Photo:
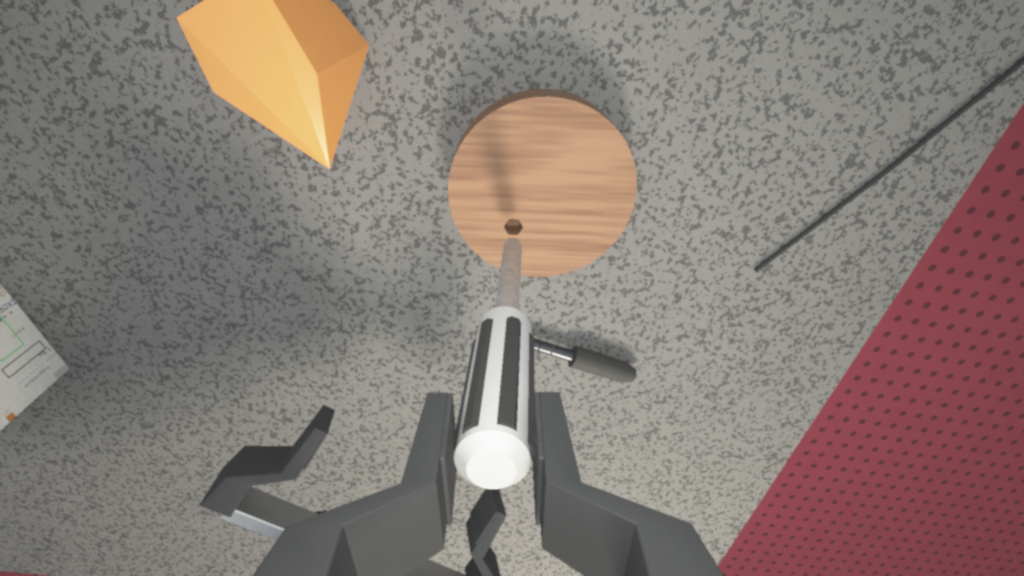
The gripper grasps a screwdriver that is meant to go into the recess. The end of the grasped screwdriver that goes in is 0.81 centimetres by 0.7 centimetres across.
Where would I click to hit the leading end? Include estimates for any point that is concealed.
(512, 245)
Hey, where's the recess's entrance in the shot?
(513, 227)
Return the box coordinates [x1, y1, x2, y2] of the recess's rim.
[504, 219, 522, 234]
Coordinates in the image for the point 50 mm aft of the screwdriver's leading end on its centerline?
(507, 297)
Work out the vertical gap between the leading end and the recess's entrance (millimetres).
10.3 mm
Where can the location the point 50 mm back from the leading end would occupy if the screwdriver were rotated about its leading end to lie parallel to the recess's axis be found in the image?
(514, 307)
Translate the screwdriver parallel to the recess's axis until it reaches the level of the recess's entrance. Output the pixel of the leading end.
(512, 235)
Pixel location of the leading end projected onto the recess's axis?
(513, 236)
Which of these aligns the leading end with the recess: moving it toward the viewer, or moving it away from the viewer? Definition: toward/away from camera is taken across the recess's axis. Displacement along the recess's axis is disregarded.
Toward
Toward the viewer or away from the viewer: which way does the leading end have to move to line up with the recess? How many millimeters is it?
Toward, 4.0 mm
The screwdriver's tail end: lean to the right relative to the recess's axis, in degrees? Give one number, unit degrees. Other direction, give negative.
-3
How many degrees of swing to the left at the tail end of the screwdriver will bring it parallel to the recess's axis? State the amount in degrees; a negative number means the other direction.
-3
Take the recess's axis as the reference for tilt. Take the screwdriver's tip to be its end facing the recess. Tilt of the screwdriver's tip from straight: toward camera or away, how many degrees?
Away, 5°
